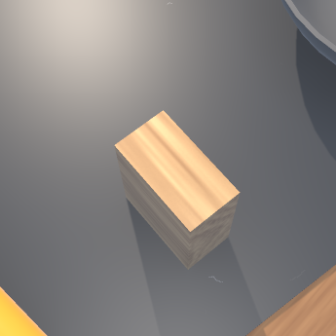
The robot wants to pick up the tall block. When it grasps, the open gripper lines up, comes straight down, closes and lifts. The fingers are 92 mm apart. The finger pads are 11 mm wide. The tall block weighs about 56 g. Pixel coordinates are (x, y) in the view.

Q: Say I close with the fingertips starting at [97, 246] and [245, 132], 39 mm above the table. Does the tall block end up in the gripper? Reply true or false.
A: true
